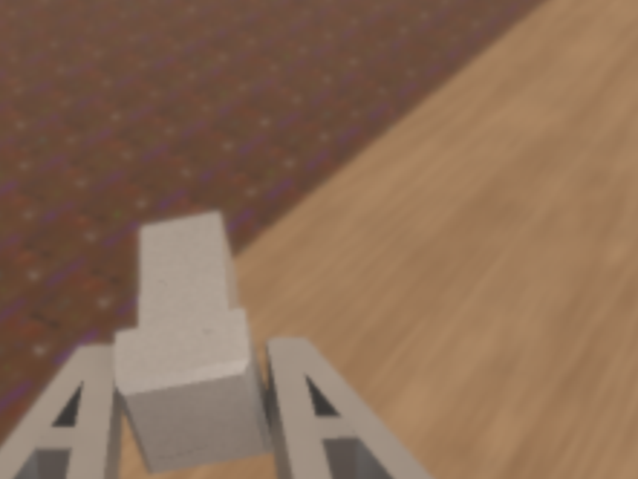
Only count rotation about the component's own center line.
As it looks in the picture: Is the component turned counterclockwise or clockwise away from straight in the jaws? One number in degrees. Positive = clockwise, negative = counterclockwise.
-11
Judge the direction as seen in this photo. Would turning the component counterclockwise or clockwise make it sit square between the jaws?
Clockwise
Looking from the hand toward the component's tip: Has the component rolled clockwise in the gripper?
No
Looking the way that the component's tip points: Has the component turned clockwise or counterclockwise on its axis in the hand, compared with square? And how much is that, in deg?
Counterclockwise, 11°
